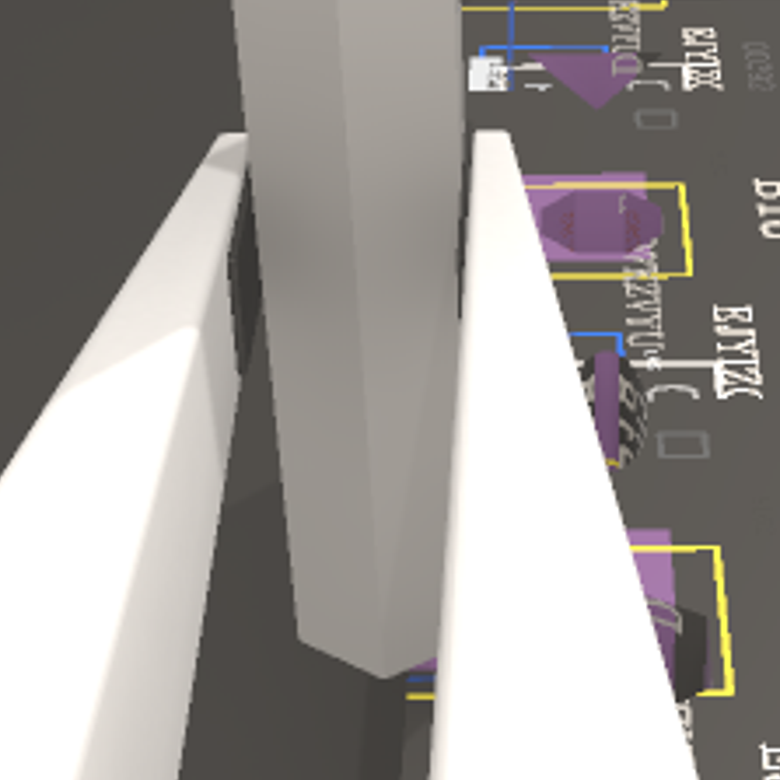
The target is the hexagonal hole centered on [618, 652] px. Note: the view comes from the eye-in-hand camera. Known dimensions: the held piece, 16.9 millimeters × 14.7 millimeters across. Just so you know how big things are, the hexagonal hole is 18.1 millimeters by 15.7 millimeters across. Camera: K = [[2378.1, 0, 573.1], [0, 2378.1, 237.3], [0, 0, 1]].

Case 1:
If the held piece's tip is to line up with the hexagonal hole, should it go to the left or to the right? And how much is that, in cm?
right, 1.9 cm

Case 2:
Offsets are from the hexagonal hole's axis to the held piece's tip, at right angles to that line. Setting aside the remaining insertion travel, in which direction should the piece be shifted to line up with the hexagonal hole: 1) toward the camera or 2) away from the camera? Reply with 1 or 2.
1

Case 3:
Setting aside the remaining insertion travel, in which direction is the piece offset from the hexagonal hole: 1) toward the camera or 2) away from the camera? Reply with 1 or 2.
2

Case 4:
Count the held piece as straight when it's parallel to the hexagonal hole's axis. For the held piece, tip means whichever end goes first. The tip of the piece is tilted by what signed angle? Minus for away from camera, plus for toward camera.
-8°

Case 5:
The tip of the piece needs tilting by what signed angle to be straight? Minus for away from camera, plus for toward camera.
+8°

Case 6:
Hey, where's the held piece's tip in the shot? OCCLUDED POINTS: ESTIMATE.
[389, 604]

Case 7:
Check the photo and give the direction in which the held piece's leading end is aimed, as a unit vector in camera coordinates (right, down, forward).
[-0.01, 0.77, 0.64]

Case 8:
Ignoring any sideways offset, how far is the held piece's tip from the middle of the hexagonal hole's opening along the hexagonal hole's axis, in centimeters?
0.5 cm

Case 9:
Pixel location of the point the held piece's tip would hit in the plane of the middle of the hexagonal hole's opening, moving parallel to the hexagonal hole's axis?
[392, 648]

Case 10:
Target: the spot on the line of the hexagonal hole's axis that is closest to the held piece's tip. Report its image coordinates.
[618, 608]
